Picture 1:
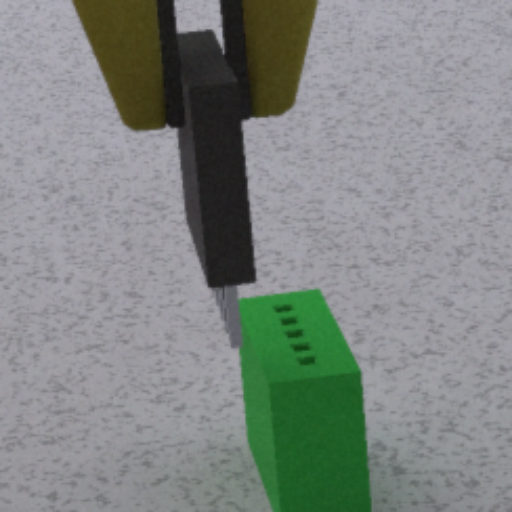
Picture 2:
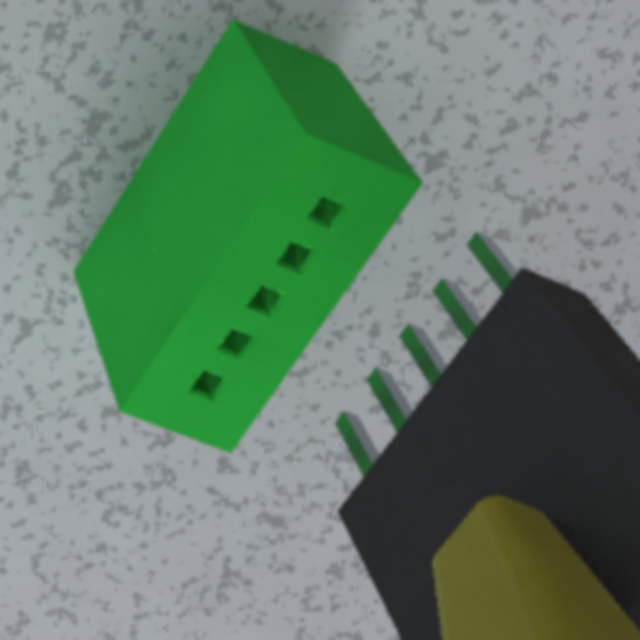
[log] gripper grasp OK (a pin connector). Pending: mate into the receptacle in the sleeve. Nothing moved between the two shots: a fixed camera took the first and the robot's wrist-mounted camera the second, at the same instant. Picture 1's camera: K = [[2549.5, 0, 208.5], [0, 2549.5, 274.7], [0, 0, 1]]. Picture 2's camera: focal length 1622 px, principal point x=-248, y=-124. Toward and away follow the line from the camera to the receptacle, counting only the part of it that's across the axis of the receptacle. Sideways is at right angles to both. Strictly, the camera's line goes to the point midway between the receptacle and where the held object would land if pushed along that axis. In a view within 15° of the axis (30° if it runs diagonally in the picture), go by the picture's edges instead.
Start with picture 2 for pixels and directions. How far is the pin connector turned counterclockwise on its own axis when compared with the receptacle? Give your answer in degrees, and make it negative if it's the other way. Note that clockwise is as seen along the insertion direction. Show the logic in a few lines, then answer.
Across its leading end, its midline runs from x=341, y=425 to x=483, y=234
Matched to the receptacle, that would run from x=343, y=426 to x=482, y=233
So it's rolled about 1° clockwise
Answer: -1
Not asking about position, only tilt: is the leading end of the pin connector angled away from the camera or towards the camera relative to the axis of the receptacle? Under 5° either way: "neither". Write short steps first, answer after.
If it were straight, the pin connector would be seen about 43° from end-on
It's seen about 43° from end-on
Its rear end leans 43 - 43 = 0°
Answer: neither
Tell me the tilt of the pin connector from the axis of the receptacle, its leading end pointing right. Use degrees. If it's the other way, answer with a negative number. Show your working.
Leading end at x=410, y=332
10 mm back along its center line: x=461, y=410
If it were straight, that would be at x=459, y=411
The difference has a component of 1.7 px right
At about 12.79 px/mm, that's 1.7 / 12.79 = 0.1 mm
Its rear end leans asin(0.1 / 10) = 1° that way, so its leading end points left
Answer: -1
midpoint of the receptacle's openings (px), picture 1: x=295, y=333
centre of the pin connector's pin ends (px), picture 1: x=226, y=317
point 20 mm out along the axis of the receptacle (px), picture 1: x=283, y=191
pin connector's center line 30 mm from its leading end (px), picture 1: x=205, y=96
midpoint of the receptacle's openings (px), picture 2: x=266, y=300
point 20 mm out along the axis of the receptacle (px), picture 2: x=346, y=459
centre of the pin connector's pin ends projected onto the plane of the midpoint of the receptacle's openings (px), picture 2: x=386, y=293
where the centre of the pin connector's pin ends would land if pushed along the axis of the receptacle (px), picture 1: x=230, y=356
